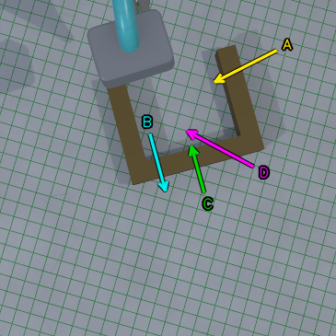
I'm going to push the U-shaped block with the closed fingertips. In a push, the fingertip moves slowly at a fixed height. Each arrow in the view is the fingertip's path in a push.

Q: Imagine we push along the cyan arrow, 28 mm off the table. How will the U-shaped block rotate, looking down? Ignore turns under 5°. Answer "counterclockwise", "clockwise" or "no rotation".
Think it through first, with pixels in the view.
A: The push goes from (150, 134) to (165, 190).
In the view, it goes mostly down.
The center of mass is at (187, 128).
The push's line passes left of the center of mass.
Pushing down, left of the center of mass, turns it counterclockwise.
Answer: counterclockwise
